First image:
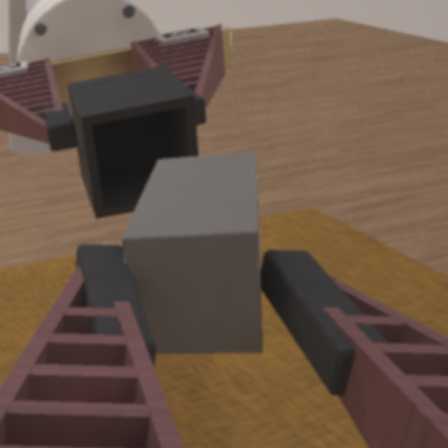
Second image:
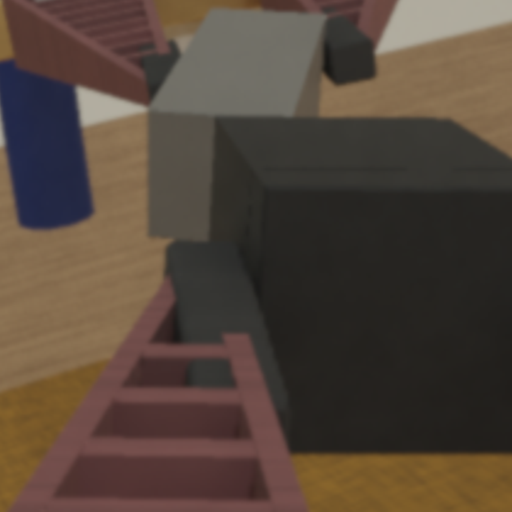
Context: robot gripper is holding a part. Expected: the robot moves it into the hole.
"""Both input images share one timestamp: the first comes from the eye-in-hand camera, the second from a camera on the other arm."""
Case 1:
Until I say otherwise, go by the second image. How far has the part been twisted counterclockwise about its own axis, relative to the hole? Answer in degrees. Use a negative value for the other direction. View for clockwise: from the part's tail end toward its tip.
-1

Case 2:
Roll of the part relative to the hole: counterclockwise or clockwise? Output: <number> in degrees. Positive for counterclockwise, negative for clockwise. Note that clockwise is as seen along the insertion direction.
-1

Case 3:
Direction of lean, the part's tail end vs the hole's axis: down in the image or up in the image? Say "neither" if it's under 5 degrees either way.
up

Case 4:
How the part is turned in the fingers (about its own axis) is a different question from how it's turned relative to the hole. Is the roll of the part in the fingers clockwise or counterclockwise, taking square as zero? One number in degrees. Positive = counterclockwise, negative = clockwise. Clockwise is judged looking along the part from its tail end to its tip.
11

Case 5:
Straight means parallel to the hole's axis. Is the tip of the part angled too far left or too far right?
Too far left

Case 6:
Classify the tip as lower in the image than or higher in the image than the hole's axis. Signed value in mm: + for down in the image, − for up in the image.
1.0

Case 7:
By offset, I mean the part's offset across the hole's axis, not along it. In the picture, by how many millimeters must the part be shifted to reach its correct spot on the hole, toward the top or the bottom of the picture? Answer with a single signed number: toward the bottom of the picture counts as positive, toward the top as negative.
-1.0 mm

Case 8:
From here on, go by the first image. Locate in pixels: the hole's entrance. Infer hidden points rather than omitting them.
(143, 159)

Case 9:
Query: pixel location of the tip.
(209, 200)

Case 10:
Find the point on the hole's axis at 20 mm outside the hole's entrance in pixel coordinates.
(160, 190)

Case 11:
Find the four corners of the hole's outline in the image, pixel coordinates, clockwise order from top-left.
(91, 124), (185, 106), (192, 192), (103, 209)

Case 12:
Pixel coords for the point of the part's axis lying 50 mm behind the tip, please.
(192, 292)

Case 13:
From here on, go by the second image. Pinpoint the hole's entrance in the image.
(323, 229)

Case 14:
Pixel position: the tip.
(216, 181)

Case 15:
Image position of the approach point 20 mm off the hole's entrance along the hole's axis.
(289, 186)

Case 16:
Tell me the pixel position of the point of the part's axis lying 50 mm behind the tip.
(264, 68)

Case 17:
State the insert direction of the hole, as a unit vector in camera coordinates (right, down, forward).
[0.03, 0.32, -0.95]

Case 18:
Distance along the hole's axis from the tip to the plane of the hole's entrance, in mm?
27.0 mm

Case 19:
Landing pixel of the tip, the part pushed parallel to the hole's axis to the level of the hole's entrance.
(249, 238)

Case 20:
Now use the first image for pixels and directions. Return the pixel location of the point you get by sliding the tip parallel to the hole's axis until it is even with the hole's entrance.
(179, 157)
